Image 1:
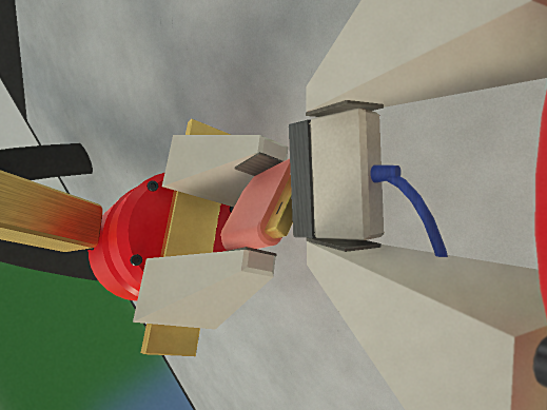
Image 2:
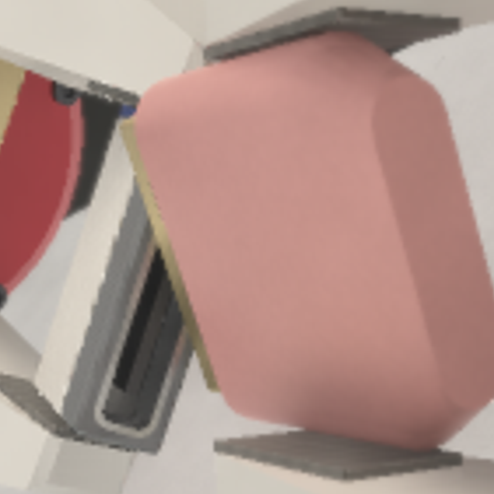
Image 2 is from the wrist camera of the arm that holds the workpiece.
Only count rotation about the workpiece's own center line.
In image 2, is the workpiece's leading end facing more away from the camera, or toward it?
away
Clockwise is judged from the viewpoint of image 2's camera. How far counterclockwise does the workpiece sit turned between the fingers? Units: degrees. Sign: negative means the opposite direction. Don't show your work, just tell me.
20
